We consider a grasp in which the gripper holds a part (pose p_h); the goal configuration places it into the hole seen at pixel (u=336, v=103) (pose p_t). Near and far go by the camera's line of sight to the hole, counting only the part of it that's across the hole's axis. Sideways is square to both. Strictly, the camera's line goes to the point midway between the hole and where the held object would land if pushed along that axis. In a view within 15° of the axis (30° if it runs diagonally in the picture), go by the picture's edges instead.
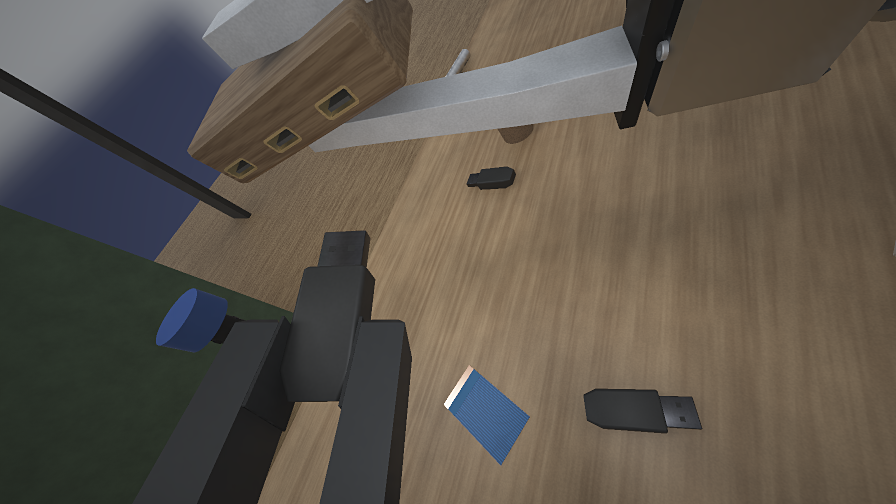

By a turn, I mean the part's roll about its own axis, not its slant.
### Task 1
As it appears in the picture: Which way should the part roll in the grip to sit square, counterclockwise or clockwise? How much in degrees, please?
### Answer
Clockwise, 4°
